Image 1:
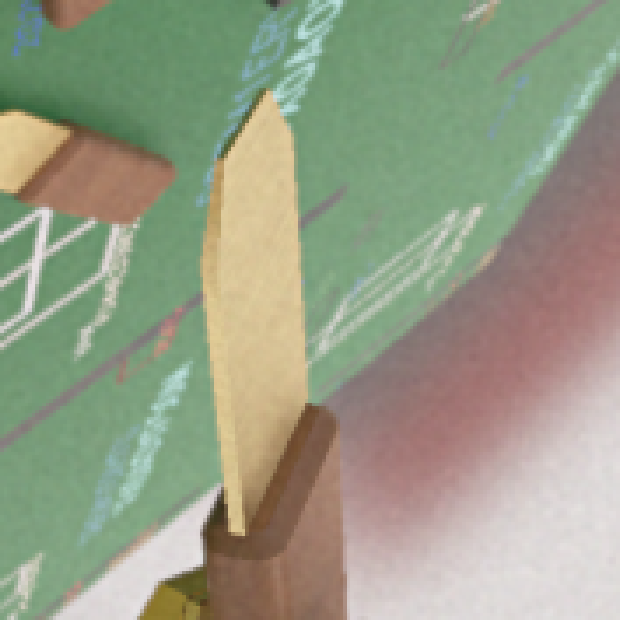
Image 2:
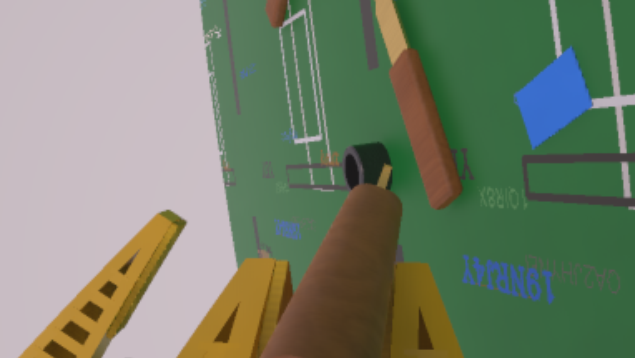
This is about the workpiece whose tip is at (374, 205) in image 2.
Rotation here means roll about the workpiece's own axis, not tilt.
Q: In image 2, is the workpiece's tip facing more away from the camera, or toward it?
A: Away

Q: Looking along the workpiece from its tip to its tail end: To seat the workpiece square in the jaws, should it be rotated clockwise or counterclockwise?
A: Clockwise

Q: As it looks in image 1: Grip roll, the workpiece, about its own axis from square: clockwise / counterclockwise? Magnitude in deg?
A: 18 degrees counterclockwise

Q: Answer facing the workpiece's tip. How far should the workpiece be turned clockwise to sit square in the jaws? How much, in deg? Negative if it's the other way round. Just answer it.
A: 18

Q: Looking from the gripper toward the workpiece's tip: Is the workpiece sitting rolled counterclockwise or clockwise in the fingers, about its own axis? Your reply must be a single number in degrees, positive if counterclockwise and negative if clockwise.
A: -18
